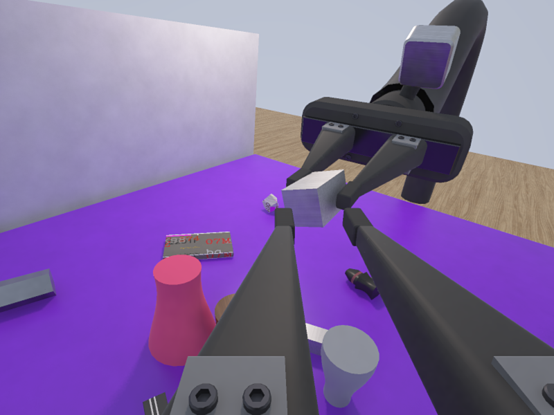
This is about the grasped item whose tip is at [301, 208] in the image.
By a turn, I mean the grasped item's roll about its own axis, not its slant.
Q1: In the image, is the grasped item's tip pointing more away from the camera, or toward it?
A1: Toward

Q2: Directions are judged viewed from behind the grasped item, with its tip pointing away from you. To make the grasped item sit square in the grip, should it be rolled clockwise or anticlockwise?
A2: Anticlockwise
